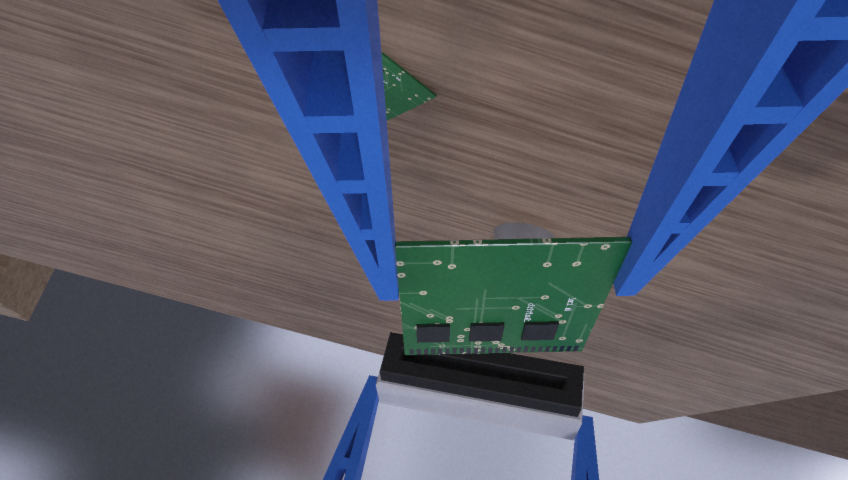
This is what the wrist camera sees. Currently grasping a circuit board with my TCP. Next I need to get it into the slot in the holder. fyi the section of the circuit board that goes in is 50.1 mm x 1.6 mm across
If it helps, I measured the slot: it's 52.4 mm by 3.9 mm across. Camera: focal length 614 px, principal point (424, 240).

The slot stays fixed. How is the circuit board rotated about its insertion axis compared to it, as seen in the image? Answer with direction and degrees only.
counterclockwise 13 degrees
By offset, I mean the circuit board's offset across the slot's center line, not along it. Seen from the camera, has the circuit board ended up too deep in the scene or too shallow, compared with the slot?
Too shallow
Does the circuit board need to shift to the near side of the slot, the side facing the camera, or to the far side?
far
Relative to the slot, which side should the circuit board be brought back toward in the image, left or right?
Left
